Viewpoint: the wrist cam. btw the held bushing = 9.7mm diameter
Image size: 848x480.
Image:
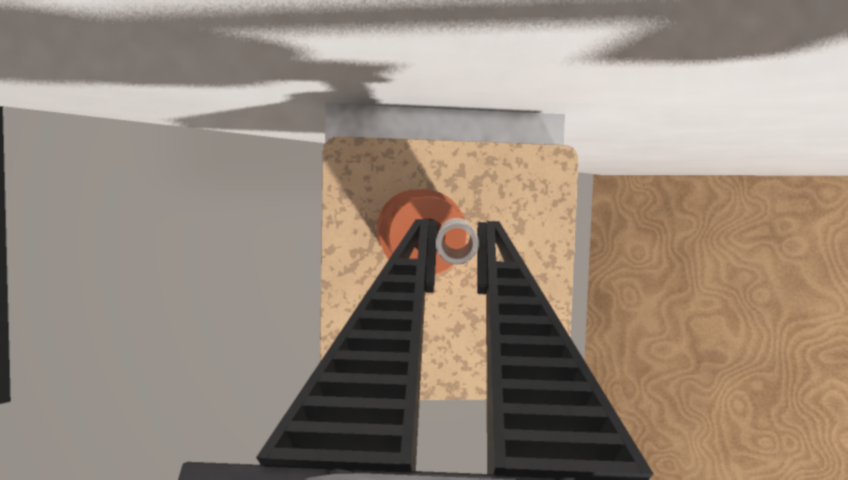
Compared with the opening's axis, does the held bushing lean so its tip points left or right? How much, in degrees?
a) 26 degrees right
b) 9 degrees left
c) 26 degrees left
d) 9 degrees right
d
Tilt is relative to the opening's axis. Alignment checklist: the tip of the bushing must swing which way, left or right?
left
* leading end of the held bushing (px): (456, 235)
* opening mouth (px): (428, 236)
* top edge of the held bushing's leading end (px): (456, 218)
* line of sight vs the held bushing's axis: 4 degrees
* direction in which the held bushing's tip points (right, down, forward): [0.03, -0.07, 1.00]
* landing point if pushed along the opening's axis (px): (453, 234)
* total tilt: 9 degrees
